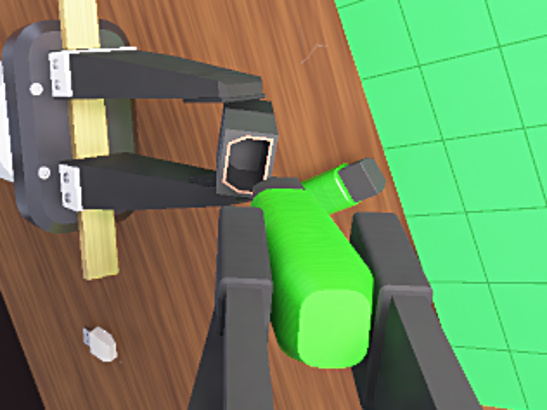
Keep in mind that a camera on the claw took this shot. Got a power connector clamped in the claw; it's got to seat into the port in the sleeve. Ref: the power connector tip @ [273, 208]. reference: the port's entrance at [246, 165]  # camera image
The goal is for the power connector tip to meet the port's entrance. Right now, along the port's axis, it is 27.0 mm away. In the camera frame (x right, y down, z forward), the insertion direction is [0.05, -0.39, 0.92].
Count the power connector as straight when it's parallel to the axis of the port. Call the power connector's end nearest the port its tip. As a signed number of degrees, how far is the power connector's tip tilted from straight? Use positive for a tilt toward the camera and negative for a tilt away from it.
-10.3°

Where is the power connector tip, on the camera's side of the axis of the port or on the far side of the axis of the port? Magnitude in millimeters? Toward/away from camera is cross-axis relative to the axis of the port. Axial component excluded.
camera's side, 1.7 mm

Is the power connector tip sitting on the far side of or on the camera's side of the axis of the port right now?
camera's side

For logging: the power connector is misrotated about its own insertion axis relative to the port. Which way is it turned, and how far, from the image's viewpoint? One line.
counterclockwise 4.9 degrees

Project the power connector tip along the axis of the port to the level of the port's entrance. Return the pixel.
[265, 156]

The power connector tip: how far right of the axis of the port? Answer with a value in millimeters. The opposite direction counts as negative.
4.9

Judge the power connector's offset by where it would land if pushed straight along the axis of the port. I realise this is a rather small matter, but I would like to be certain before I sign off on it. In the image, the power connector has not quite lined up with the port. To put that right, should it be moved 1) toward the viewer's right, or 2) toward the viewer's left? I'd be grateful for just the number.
2

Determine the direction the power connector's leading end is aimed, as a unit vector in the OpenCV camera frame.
[-0.03, -0.21, 0.98]

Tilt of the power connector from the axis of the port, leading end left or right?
left

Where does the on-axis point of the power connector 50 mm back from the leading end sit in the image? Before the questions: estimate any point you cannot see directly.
[326, 313]
